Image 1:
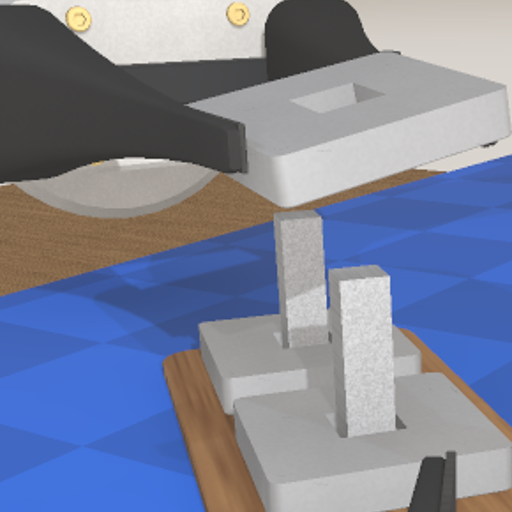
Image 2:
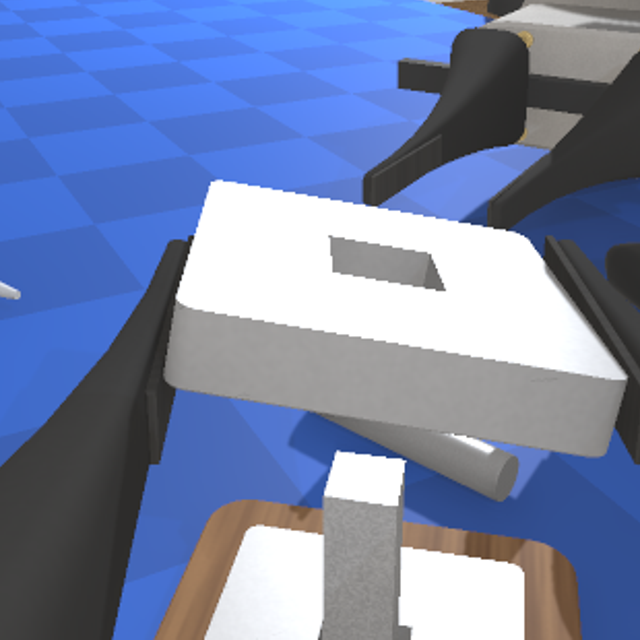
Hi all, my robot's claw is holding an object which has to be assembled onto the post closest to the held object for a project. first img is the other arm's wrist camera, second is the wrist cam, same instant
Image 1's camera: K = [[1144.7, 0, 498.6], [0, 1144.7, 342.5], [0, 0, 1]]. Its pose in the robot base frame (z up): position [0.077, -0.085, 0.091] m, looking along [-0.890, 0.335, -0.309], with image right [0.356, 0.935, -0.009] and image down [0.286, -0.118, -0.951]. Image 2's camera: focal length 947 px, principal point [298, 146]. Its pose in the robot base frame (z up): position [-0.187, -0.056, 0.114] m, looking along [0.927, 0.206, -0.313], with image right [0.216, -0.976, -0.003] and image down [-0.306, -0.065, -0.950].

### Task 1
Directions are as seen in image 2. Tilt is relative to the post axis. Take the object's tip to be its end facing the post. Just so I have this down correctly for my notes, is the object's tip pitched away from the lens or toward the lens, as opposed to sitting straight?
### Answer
Toward
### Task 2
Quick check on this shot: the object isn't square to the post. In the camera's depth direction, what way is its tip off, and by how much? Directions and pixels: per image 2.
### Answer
Toward the camera, 6°
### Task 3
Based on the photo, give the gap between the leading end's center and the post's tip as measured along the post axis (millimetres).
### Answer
20.3
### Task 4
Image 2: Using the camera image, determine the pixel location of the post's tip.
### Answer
[365, 477]
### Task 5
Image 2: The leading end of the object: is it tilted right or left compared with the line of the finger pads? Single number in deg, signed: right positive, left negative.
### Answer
-11
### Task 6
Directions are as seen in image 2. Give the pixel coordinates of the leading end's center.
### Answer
[369, 329]
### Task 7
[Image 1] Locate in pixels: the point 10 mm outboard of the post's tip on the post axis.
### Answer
[355, 211]
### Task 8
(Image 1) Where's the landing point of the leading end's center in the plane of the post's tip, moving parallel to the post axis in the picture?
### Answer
[352, 269]
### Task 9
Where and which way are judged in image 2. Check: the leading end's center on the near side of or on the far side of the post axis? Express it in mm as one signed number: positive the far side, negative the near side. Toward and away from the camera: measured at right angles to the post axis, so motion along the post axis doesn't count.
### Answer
-2.5
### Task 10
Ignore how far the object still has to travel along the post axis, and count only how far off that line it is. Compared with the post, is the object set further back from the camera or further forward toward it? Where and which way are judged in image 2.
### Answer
Further forward
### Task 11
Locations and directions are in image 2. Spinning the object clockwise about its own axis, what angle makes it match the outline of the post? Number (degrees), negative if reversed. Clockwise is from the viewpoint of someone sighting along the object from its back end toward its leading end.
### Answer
+12
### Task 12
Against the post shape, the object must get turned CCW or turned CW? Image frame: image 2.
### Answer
CW
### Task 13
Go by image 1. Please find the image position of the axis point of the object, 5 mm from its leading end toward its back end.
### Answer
[340, 113]
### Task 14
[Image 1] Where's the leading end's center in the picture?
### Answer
[345, 144]
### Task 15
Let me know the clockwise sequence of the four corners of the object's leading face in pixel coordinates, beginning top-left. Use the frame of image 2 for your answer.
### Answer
[202, 236], [509, 290], [612, 462], [159, 388]
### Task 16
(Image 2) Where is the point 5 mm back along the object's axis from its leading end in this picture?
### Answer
[379, 285]
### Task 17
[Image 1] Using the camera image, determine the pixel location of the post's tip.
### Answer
[358, 272]
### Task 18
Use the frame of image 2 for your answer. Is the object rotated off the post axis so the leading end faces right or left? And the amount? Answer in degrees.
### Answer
10 degrees left
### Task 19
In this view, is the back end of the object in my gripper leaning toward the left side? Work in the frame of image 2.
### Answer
No
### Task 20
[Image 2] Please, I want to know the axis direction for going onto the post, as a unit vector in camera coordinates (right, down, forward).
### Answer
[0.00, 0.95, 0.31]
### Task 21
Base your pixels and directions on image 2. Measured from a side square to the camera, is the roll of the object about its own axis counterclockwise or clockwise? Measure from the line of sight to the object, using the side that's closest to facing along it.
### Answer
Counterclockwise
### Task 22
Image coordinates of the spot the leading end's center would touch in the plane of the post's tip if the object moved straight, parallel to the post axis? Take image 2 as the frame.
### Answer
[366, 492]
